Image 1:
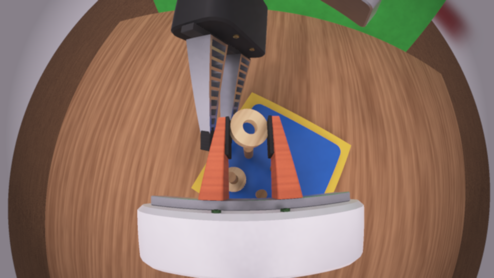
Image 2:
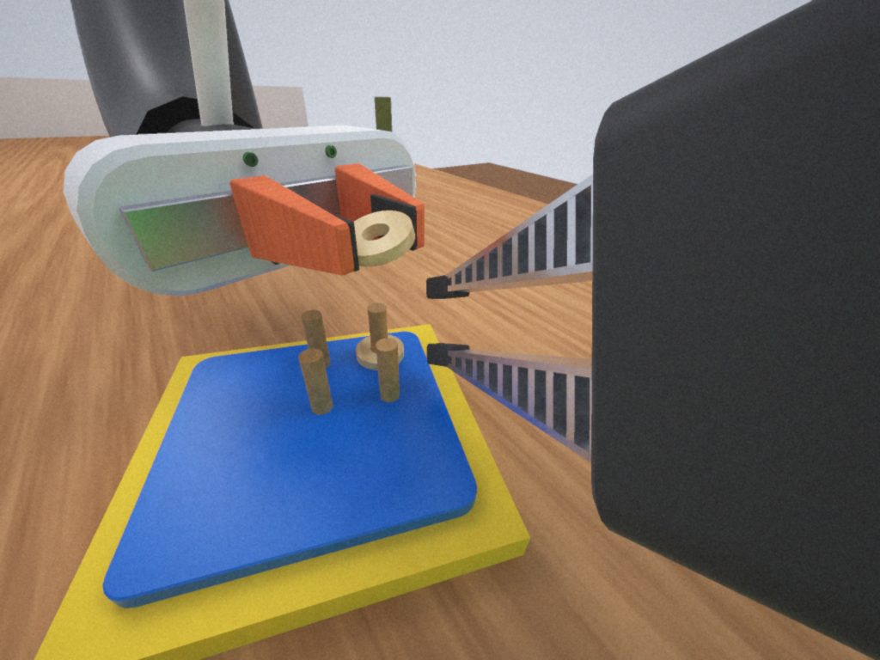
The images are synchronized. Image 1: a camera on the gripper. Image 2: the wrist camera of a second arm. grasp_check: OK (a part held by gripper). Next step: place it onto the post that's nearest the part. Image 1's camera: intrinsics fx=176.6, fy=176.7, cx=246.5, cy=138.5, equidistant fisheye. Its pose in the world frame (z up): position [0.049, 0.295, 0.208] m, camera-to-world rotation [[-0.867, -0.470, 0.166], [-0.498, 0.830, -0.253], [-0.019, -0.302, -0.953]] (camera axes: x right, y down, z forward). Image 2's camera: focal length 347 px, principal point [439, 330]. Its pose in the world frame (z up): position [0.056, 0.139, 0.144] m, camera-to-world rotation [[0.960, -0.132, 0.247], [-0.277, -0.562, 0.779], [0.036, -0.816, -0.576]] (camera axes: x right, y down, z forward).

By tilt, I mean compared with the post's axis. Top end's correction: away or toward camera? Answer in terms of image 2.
away
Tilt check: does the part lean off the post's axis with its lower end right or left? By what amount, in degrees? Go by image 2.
right, 15°
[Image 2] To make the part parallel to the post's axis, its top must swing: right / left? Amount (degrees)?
right, 15°
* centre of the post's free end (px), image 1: [248, 147]
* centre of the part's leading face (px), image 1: [247, 129]
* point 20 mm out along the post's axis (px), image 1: [248, 140]
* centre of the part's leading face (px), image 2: [380, 243]
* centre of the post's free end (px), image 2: [386, 344]
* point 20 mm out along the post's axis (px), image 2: [384, 304]
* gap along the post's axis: 45.6 mm
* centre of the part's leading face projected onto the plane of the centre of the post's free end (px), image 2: [386, 344]
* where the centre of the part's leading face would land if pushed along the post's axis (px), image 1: [248, 147]
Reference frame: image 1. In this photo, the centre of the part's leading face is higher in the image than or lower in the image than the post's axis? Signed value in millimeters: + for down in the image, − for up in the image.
0.0
